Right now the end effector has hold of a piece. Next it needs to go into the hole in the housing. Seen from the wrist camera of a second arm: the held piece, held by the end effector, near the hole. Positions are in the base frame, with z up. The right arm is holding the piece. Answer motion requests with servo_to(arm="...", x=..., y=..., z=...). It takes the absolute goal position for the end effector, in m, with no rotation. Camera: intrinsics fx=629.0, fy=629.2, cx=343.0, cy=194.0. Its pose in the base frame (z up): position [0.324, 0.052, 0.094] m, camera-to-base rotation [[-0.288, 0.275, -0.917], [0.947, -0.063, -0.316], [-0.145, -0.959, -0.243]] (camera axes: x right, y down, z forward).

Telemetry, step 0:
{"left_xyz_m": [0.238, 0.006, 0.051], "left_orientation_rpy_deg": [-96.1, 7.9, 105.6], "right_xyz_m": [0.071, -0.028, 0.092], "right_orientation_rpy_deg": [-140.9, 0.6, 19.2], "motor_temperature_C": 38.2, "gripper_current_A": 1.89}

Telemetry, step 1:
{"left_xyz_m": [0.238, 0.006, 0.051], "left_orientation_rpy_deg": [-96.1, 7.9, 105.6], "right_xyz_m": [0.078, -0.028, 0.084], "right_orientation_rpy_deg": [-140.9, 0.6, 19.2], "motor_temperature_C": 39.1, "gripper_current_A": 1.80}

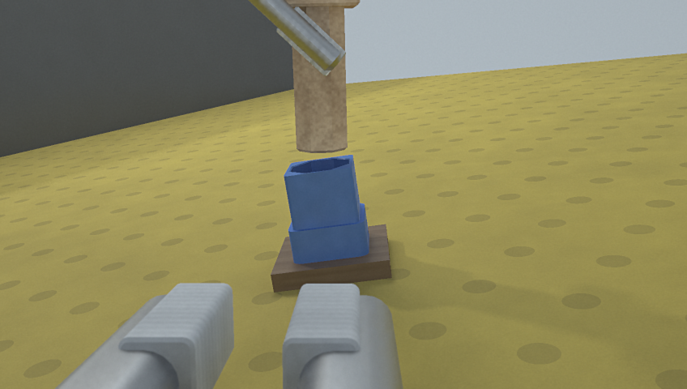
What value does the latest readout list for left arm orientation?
[-96.1, 7.9, 105.6]
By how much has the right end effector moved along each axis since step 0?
[0.007, 0.000, -0.008]
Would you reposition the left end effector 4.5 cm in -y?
servo_to(arm="left", x=0.238, y=-0.039, z=0.051)
